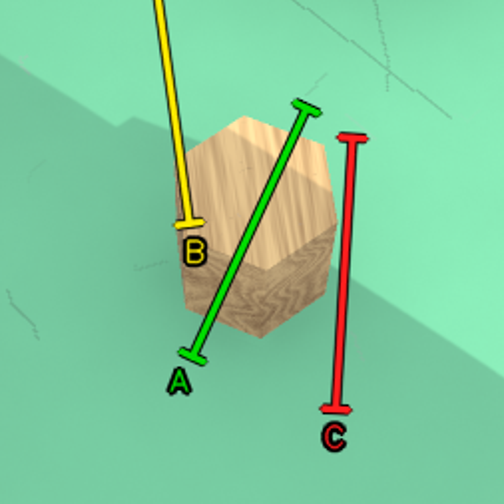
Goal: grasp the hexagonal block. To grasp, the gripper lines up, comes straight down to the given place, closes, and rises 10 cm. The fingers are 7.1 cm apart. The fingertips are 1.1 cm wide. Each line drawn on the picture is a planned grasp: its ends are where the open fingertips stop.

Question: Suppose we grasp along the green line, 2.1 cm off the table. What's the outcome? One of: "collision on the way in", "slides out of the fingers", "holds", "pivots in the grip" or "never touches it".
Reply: holds
